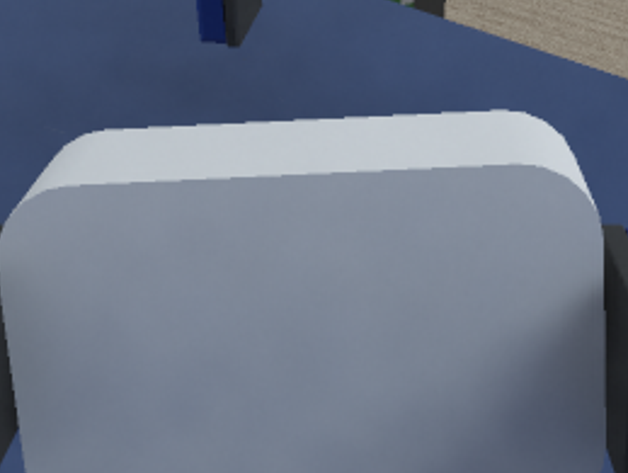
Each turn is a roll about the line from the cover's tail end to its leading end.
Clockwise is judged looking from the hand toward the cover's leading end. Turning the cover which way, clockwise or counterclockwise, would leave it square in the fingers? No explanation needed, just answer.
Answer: clockwise
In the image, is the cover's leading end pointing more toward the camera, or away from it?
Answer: away
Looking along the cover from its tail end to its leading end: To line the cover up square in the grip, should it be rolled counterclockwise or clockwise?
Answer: clockwise
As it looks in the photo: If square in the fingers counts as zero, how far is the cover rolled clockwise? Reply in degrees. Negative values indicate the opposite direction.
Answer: -3
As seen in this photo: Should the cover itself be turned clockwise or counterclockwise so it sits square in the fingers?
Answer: clockwise
